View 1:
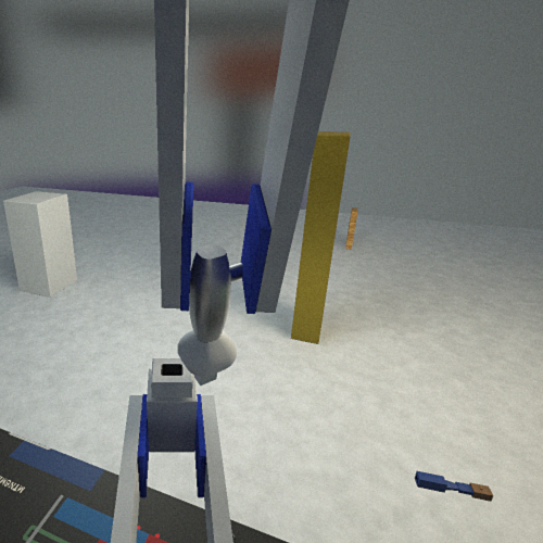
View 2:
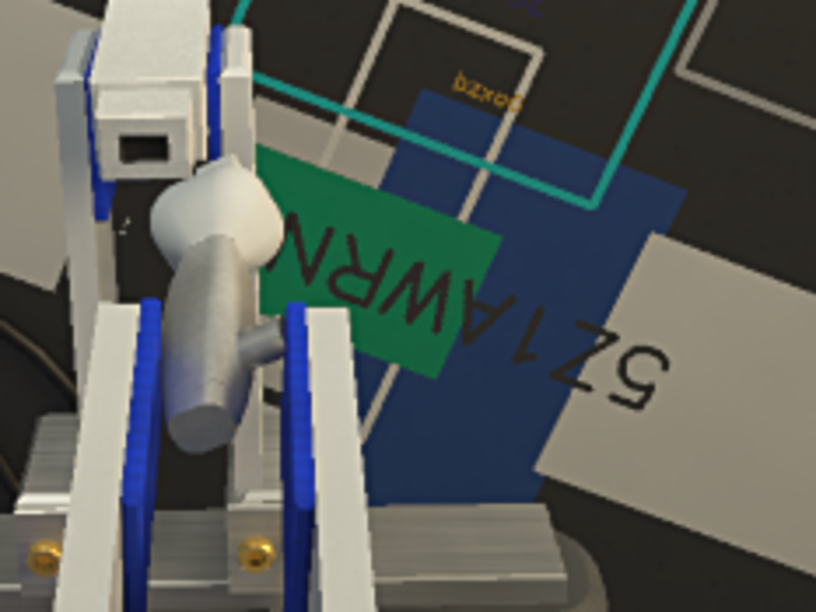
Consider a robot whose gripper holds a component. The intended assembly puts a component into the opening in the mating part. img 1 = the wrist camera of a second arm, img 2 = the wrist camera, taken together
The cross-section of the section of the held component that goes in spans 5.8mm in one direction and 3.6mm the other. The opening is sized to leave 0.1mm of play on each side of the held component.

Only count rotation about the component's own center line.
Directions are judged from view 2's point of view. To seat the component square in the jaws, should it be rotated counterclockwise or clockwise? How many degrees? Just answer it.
clockwise, 30°
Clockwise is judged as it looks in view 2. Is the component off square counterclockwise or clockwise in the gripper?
counterclockwise
